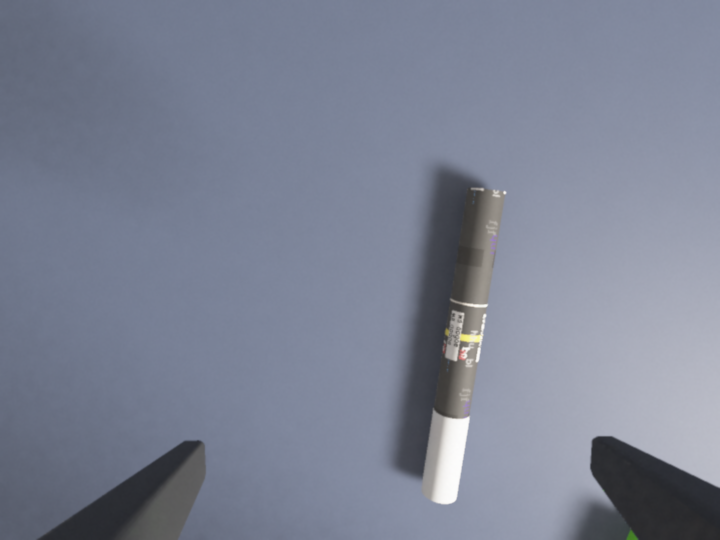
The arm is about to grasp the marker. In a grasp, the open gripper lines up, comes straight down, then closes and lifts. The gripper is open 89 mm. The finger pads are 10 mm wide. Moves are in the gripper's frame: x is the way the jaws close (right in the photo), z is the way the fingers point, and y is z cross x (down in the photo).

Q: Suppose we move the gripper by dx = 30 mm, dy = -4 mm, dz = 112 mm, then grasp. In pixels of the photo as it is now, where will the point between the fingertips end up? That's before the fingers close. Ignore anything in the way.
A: [442, 323]

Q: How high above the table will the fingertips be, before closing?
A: 2 mm

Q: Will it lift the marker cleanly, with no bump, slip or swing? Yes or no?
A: Yes

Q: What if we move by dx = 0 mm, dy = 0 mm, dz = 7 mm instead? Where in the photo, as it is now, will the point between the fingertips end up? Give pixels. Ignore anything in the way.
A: [396, 442]

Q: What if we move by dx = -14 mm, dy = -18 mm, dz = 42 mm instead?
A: [342, 331]

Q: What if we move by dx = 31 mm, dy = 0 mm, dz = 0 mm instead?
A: [531, 455]

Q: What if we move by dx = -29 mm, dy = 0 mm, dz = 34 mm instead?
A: [290, 399]

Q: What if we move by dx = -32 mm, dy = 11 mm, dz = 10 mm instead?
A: [268, 479]

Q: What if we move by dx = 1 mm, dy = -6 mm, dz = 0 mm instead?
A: [402, 432]

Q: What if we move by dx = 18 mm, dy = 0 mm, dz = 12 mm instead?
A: [464, 432]

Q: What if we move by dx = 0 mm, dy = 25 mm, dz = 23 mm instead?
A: [391, 498]
